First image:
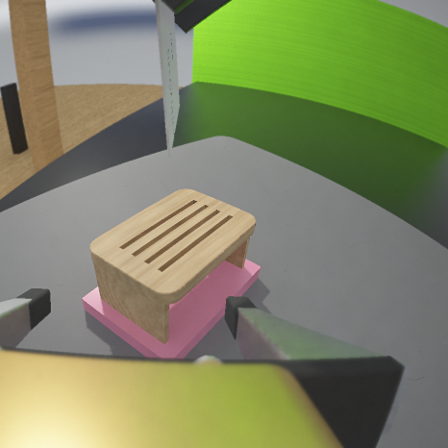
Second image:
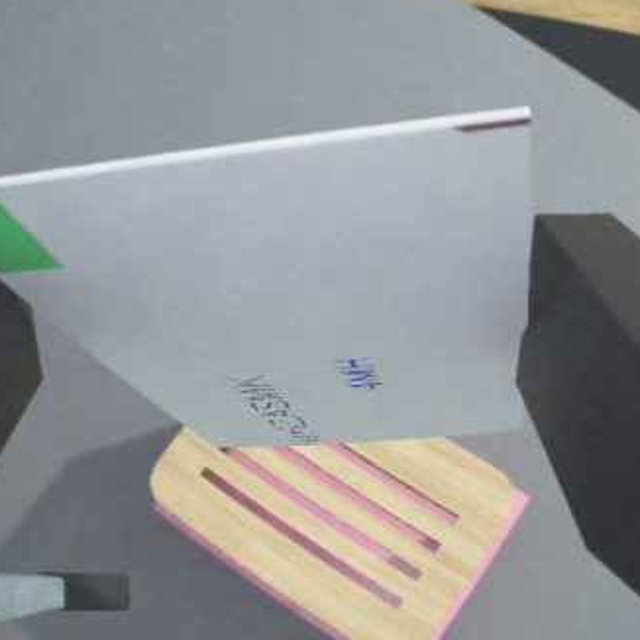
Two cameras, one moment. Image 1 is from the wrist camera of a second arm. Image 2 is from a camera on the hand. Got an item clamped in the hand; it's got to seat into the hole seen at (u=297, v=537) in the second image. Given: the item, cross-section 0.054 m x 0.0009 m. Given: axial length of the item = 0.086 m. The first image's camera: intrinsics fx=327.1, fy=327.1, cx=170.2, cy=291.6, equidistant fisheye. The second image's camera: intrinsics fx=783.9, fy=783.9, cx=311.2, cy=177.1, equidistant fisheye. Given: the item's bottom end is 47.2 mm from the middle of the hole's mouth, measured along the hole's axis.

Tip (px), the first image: x=174, y=127
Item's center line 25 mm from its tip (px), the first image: x=171, y=73
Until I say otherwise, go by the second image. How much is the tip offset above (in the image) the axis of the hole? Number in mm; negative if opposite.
13.6
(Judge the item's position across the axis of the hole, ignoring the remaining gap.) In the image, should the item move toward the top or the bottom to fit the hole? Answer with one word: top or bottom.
bottom
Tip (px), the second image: x=364, y=440
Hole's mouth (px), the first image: x=199, y=239
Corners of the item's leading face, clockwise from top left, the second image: x=223, y=443, x=513, y=425, x=514, y=430, x=223, y=448
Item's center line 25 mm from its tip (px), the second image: x=335, y=397
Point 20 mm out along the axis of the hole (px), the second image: x=286, y=531
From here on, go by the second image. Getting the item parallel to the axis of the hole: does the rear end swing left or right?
Right
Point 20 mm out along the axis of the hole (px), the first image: x=202, y=202
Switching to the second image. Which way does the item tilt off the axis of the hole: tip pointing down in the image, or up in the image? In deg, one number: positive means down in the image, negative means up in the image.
4
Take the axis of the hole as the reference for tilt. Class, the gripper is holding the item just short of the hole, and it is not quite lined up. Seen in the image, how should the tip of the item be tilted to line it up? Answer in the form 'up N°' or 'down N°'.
up 4°
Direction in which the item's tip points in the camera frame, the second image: [0.23, 0.54, 0.81]
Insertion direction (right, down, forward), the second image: [0.10, 0.50, 0.86]
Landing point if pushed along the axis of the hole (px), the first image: x=173, y=217
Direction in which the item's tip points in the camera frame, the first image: [0.06, 0.60, 0.80]
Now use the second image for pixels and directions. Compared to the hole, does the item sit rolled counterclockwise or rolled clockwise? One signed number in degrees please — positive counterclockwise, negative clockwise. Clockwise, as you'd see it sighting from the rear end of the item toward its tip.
35
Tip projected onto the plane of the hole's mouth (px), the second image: x=372, y=478
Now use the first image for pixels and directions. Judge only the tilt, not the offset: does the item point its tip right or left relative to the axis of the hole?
Right
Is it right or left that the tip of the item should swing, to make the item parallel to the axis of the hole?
Left
